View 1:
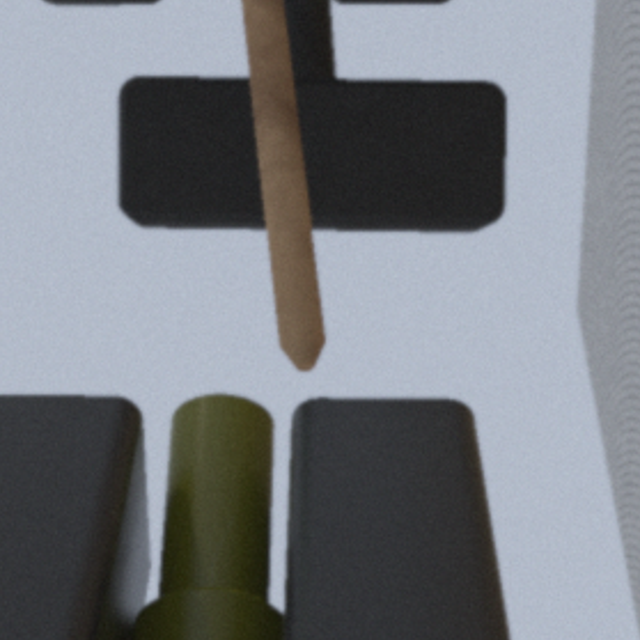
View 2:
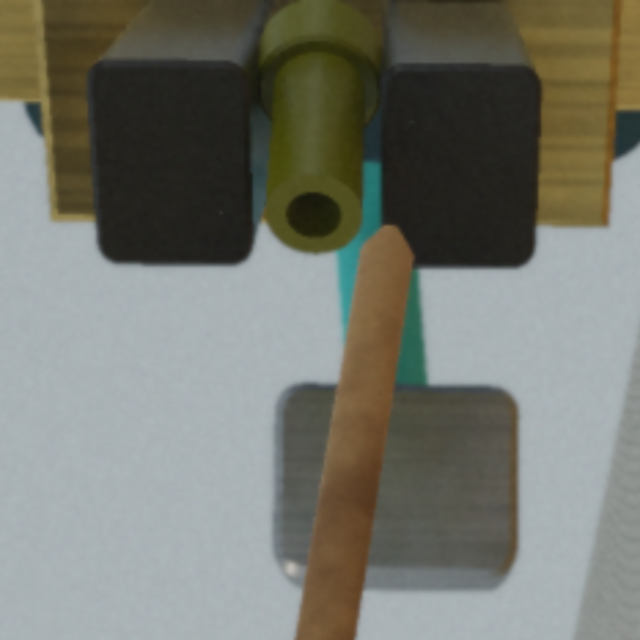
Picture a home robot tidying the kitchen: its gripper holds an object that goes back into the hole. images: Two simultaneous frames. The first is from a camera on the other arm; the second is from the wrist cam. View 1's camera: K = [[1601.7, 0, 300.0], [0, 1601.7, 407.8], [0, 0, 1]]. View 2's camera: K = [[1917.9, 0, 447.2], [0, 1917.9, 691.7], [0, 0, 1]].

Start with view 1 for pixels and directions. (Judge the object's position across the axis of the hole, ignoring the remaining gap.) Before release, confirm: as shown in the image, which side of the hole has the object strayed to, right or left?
Right

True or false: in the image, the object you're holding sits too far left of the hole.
False

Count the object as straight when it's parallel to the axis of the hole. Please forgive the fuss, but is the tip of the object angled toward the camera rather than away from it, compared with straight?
No

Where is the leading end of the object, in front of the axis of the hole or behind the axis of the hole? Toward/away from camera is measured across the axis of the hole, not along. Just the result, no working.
behind

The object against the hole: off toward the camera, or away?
away

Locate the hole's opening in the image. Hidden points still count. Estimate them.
(222, 424)

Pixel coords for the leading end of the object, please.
(305, 367)

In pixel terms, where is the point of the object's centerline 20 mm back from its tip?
(283, 178)

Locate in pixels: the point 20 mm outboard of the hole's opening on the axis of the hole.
(232, 234)

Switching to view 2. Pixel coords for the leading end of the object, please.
(390, 232)

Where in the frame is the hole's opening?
(313, 215)

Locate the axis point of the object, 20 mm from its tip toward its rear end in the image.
(357, 436)

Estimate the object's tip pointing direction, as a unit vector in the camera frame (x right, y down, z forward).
[0.10, -0.85, 0.52]

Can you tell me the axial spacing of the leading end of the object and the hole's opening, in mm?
11.0

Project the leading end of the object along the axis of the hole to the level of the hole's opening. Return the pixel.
(390, 146)

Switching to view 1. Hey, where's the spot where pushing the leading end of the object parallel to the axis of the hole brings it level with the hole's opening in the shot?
(303, 473)

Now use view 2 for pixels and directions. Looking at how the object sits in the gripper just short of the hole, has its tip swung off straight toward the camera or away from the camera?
Its tip has swung 8.2° toward the camera.

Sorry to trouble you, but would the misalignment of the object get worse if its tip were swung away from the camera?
No
